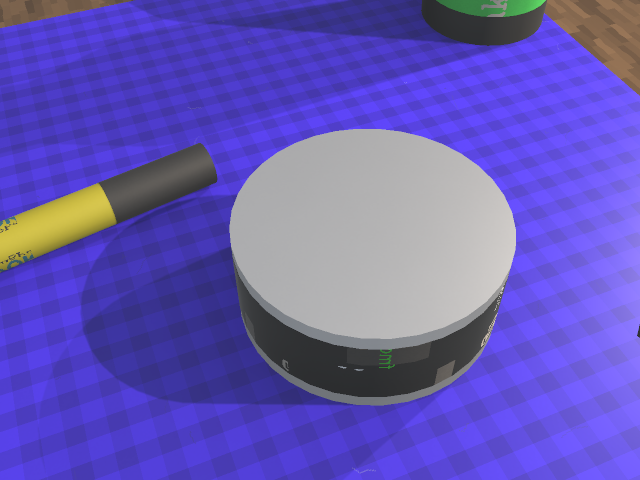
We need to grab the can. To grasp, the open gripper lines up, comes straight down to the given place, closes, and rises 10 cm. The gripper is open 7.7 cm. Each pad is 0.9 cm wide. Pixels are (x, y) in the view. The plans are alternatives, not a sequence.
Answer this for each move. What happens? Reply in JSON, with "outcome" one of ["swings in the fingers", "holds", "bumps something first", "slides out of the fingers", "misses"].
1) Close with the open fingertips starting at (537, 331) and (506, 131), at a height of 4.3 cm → {"outcome": "misses"}
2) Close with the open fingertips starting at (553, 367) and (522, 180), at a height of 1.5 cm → {"outcome": "misses"}
